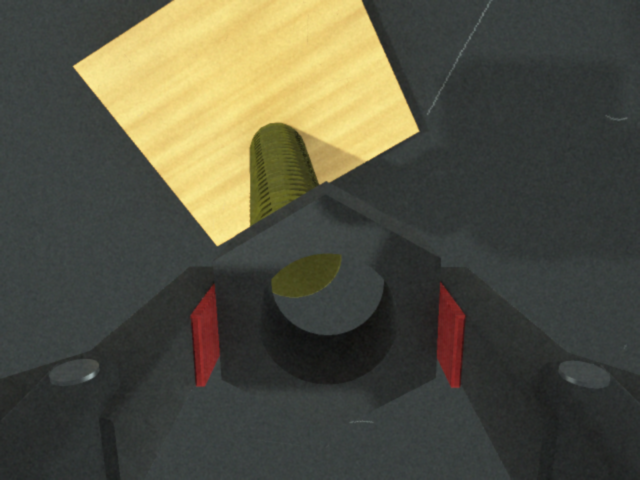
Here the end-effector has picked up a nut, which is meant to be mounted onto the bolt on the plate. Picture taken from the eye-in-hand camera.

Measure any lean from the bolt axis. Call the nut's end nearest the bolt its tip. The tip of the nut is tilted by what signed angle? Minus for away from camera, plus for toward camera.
-16.7°
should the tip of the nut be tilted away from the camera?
no
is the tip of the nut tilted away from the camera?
yes
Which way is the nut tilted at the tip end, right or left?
Right
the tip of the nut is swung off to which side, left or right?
right
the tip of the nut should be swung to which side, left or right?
left
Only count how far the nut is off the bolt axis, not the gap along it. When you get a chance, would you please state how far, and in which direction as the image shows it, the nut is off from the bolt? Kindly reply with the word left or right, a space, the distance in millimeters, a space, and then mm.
right 5.8 mm
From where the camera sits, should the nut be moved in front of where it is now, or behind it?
behind
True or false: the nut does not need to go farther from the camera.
False
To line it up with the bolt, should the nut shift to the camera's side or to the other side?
the other side
